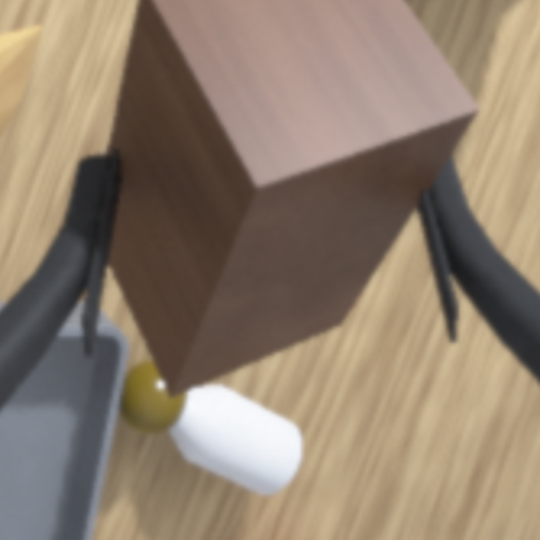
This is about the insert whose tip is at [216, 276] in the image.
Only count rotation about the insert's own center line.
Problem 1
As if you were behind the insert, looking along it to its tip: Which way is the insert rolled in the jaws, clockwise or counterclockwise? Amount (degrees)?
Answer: counterclockwise, 26°
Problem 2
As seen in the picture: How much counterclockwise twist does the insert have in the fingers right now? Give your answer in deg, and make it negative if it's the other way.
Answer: +26
